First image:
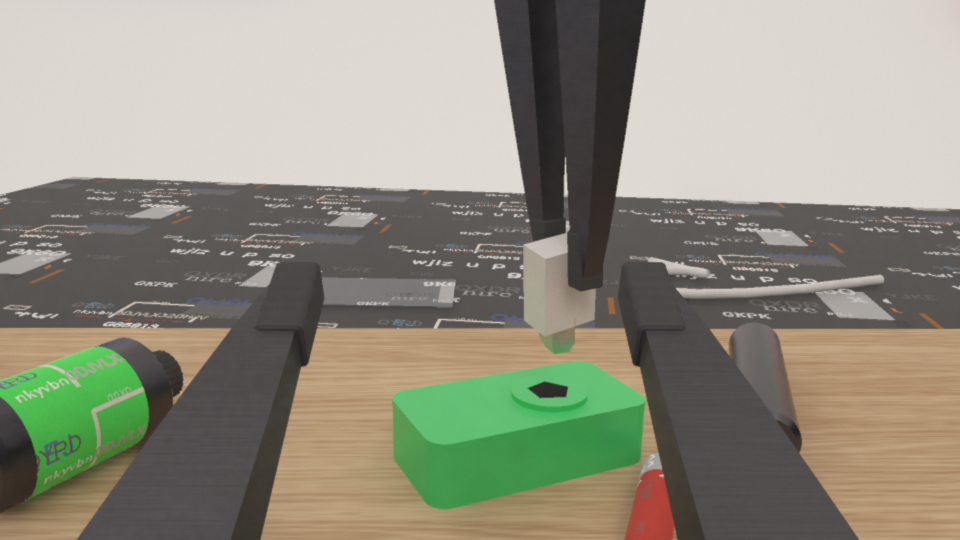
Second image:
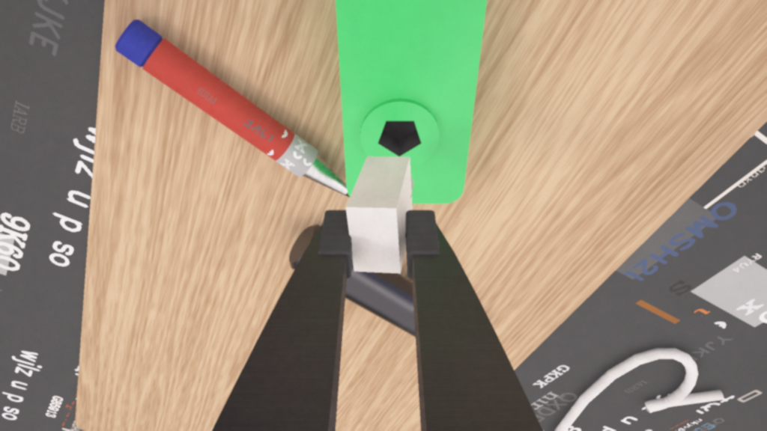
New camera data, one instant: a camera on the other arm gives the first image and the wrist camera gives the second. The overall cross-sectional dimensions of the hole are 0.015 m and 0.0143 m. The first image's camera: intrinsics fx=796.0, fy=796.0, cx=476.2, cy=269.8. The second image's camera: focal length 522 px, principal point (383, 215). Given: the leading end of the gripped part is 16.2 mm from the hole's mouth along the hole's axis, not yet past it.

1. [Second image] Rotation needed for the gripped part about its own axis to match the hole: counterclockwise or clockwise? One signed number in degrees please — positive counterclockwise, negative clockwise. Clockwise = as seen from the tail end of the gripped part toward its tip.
-5

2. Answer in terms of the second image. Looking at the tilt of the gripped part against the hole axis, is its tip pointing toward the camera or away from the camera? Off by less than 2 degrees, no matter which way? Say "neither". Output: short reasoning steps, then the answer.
Tip at (395, 170)
30 mm back along its center line: (380, 221)
If it were straight, that would be at (396, 233)
The difference has a component of 10.5 px toward the camera
At about 2.75 px/mm, that's 10.5 / 2.75 = 3.8 mm
Its tail end leans asin(3.8 / 30) = 7° that way, so its tip points away from the camera
Answer: away

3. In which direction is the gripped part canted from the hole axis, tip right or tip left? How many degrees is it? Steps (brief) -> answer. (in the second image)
Tip at (395, 170)
30 mm back along its center line: (380, 221)
If it were straight, that would be at (396, 233)
The difference has a component of 16.3 px left
At about 3.67 px/mm, that's 16.3 / 3.67 = 4.4 mm
Its tail end leans asin(4.4 / 30) = 8° that way, so its tip points right
Answer: right, 8 degrees

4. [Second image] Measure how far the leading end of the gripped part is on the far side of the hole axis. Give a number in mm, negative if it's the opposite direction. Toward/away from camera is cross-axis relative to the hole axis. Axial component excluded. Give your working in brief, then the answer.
The second image: tip at (395, 170), hole at (399, 137)
The first image: tip at (558, 347), hole at (549, 390)
Let g be the gap along the axis, d the offset away from the second image's camera, and s the offset to the right in the second image
s ≈ -1.6 mm
In the second image it looks 10.2 mm out along the axis: 0.52 g + 0.85 d + 0.01 s = 10.2
In the first image it looks 14.7 mm out along the axis: 0.91 g + 0.22 d + 0.34 s = 14.7
Solving: g = 16.2 mm, d = 2.1 mm
Answer: 2.1

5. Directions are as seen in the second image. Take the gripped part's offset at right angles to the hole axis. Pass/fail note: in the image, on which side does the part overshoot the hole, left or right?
Left

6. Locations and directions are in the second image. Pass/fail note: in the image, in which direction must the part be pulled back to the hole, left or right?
Right
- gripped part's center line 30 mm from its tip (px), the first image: (559, 269)
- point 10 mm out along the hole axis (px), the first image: (550, 363)
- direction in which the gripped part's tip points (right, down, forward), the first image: [0.03, 0.90, 0.44]
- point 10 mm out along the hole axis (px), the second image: (400, 153)
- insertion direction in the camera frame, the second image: [0.01, -0.64, 0.76]
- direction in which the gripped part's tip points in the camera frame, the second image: [0.16, -0.54, 0.83]
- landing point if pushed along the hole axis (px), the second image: (395, 142)
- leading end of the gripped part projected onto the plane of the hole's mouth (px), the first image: (556, 390)
